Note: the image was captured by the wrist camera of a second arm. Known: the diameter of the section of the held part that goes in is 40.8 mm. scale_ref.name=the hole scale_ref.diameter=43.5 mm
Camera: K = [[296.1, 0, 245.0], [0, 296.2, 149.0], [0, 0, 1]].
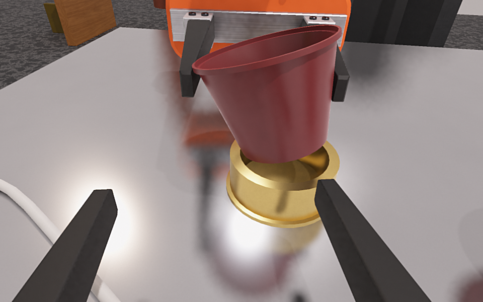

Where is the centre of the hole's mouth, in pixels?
(284, 153)
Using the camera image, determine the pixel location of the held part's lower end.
(283, 140)
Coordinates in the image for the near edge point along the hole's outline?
(280, 182)
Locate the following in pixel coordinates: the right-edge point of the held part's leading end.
(327, 134)
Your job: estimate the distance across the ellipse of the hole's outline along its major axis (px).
90 px
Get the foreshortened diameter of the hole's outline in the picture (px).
52 px
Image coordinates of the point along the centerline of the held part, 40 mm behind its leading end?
(265, 56)
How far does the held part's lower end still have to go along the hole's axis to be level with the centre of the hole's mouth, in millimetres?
7.0 mm
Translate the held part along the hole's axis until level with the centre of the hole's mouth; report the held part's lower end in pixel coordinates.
(282, 152)
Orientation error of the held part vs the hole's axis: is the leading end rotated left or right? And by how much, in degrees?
right, 16.9°
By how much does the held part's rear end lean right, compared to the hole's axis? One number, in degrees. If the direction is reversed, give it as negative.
-16.9
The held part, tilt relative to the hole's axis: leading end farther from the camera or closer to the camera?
closer
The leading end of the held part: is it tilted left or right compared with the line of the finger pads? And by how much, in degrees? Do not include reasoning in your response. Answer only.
right, 15.8°
